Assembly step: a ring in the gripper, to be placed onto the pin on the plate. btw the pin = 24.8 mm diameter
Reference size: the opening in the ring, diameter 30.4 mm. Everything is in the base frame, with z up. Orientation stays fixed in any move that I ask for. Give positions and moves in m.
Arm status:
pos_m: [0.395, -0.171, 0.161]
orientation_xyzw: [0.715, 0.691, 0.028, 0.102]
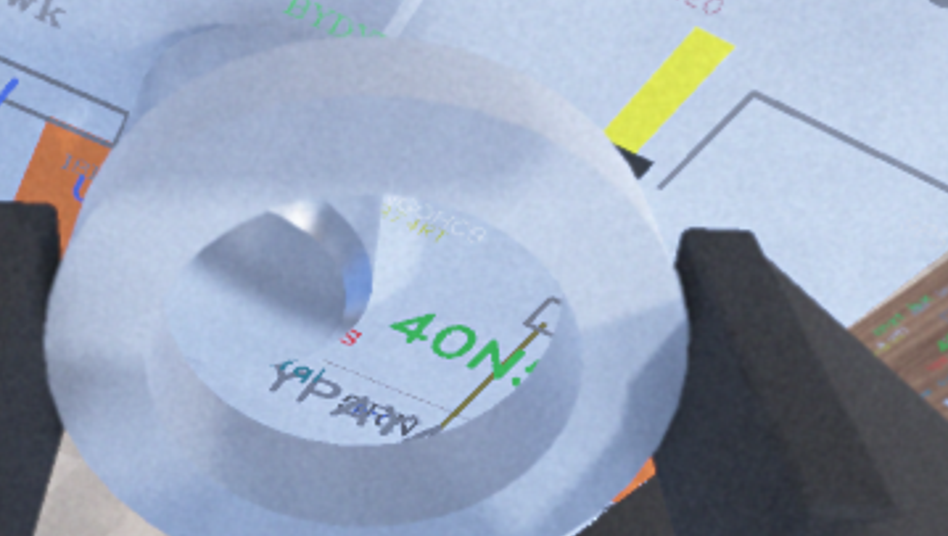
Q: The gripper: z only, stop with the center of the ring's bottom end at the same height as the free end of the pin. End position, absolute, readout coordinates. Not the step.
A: [0.395, -0.171, 0.156]
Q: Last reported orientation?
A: [0.715, 0.691, 0.028, 0.102]
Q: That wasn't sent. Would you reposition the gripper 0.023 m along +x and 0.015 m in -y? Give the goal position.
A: [0.418, -0.186, 0.161]
